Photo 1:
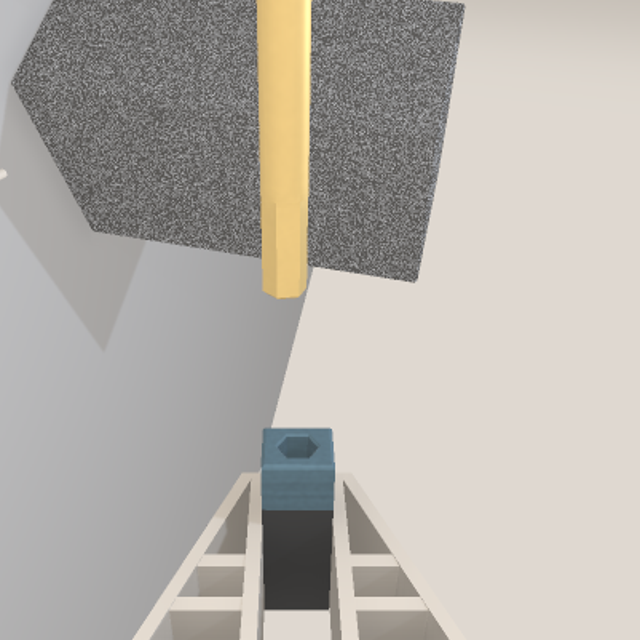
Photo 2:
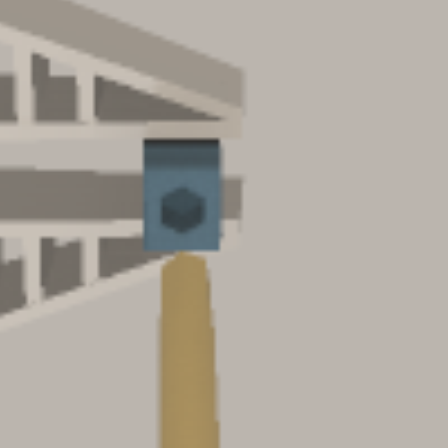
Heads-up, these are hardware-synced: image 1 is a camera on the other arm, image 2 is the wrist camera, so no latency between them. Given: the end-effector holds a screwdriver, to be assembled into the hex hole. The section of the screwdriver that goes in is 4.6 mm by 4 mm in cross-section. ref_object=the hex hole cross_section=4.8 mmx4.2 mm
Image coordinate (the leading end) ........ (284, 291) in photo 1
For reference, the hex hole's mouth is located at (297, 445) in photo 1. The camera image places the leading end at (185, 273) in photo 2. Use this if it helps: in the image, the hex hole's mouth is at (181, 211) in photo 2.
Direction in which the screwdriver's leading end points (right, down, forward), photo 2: [-0.01, -0.58, 0.81]
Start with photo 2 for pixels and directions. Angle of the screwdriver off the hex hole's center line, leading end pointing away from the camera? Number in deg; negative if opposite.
0
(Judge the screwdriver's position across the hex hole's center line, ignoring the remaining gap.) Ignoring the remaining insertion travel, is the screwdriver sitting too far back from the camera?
No.
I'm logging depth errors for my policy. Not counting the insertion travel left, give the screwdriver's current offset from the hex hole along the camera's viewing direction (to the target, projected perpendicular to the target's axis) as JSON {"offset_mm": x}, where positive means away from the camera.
{"offset_mm": -1.5}
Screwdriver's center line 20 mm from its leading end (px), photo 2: (187, 367)
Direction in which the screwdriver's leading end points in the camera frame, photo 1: [0.00, 0.85, 0.53]
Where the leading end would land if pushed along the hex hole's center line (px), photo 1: (285, 443)
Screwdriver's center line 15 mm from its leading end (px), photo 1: (284, 142)
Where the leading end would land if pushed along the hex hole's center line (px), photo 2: (185, 196)
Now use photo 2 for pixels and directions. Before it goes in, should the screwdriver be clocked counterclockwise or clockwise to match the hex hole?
clockwise
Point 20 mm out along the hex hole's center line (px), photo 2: (181, 290)
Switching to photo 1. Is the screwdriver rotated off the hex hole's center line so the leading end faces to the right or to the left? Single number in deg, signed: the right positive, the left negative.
0
